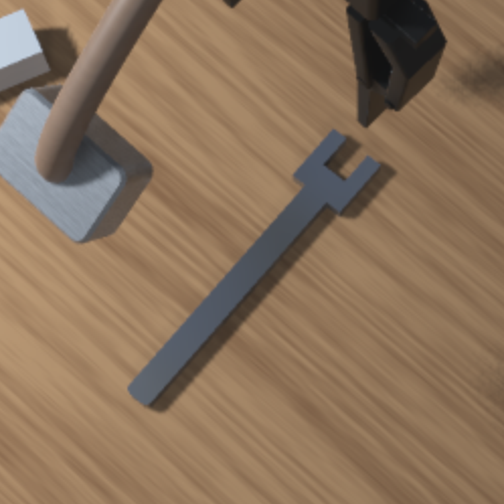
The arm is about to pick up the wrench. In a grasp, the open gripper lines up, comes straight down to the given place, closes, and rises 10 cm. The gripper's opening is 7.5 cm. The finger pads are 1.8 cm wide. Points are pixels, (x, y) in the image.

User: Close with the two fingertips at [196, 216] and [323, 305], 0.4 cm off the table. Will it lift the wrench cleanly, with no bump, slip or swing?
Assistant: Yes.
